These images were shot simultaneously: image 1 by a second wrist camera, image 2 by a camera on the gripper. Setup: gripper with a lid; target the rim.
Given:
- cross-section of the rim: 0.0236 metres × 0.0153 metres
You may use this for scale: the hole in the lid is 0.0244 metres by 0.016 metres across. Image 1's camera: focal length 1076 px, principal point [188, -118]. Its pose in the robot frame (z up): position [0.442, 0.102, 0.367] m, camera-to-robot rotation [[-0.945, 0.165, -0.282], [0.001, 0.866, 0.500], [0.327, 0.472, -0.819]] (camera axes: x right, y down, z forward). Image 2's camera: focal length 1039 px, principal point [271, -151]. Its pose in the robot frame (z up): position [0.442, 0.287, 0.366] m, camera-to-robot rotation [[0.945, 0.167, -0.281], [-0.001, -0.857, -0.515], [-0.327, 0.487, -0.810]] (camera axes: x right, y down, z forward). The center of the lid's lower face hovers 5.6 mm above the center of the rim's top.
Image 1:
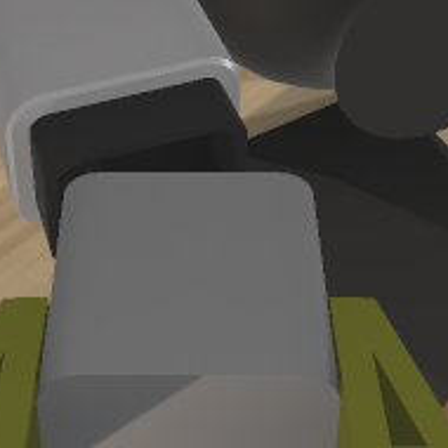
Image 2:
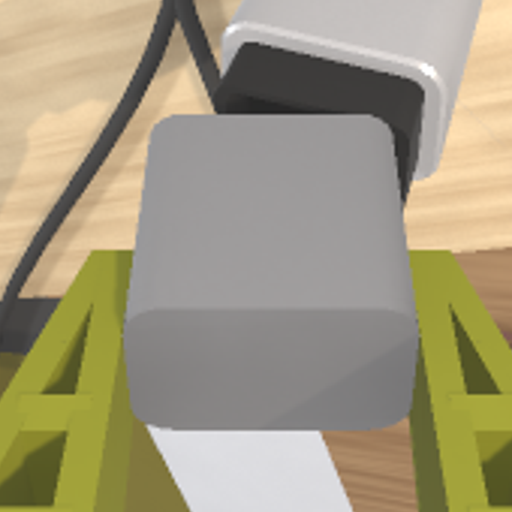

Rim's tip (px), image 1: [149, 192]
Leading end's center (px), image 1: [188, 231]
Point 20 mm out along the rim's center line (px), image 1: [209, 336]
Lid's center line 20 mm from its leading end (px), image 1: [188, 397]
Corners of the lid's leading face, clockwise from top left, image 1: [61, 170], [315, 170], [305, 288], [71, 288]
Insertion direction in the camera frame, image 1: [-0.33, -0.47, 0.82]
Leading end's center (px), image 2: [271, 172]
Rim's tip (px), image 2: [308, 152]
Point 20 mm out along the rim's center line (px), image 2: [250, 293]
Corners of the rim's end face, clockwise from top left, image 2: [213, 81], [411, 130], [402, 222], [217, 172]
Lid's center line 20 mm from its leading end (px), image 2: [271, 331]
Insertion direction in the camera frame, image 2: [0.33, -0.49, 0.81]
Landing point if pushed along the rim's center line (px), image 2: [286, 137]
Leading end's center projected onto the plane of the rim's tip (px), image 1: [172, 196]
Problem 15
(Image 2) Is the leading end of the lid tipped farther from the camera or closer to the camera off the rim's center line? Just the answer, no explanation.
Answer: Farther
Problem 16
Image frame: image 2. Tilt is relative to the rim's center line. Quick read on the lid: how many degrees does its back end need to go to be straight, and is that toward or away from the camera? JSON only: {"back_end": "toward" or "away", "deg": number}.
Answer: {"back_end": "away", "deg": 5.7}
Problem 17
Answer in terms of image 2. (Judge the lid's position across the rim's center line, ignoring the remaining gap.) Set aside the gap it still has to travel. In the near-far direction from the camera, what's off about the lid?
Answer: It's too near the camera.
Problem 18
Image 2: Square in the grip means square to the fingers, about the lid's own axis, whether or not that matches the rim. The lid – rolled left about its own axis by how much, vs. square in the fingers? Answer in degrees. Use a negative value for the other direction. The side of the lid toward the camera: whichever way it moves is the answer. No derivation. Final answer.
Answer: 0.0
